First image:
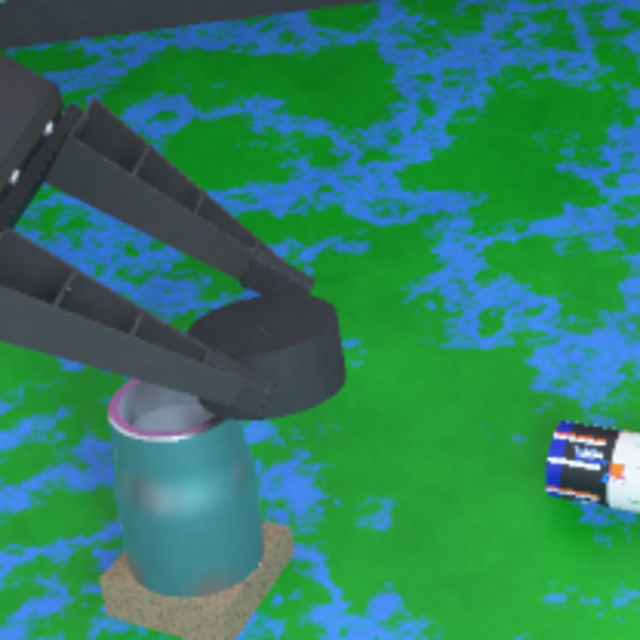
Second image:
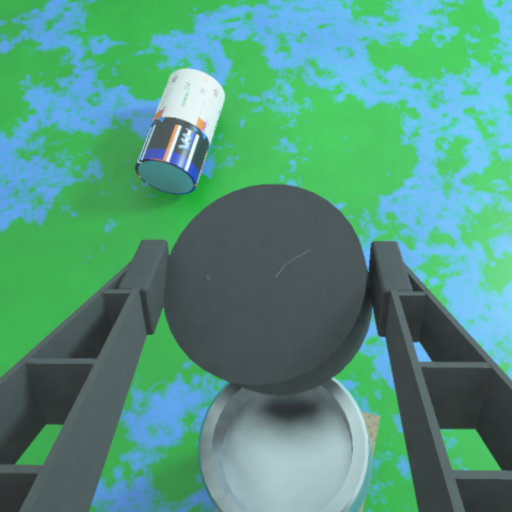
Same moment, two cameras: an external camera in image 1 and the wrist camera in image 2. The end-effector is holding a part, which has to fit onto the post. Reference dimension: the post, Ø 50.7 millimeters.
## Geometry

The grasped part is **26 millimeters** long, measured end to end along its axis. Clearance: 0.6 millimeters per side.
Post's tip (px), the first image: (172, 400)
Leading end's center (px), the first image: (272, 386)
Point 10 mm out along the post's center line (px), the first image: (169, 378)
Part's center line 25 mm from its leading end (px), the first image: (261, 325)
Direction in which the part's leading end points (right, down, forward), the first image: [0.13, 0.88, 0.45]
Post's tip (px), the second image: (281, 444)
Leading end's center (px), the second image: (281, 302)
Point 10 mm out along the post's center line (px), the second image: (278, 439)
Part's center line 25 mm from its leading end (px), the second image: (261, 278)
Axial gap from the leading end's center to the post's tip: 9.5 mm
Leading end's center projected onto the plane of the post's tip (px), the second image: (284, 313)
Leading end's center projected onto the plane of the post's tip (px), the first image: (275, 407)

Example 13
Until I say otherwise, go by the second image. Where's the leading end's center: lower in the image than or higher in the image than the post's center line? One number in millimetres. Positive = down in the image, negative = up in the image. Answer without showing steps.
-40.8

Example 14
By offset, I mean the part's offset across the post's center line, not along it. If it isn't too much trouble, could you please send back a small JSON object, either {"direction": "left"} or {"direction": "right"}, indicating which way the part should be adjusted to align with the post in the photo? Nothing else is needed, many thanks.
{"direction": "left"}

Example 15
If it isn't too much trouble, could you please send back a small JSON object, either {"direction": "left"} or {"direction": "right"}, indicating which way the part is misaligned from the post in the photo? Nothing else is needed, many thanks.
{"direction": "right"}

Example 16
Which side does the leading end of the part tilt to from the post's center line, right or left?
Right

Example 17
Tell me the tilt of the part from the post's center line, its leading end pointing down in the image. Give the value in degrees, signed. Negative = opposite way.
-6

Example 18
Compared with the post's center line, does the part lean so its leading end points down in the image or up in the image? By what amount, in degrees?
Up, 6°

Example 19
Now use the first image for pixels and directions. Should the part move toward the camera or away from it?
away

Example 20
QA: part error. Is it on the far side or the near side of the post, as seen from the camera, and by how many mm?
Near side, 13.9 mm
